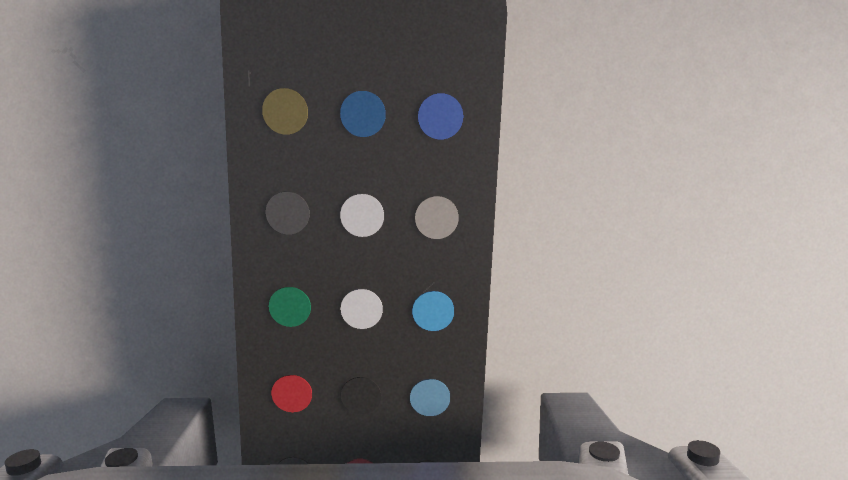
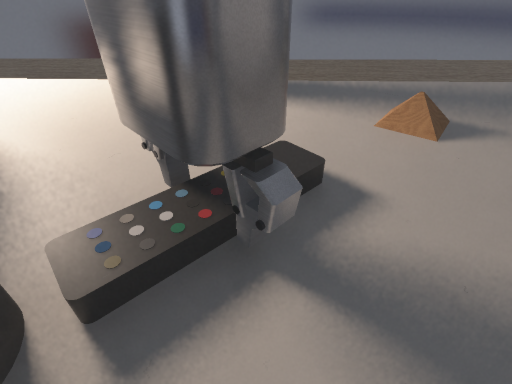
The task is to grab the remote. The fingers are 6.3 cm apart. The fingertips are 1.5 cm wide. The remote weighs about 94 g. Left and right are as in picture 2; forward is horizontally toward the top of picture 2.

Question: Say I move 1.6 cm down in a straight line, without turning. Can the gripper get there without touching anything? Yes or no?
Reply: No
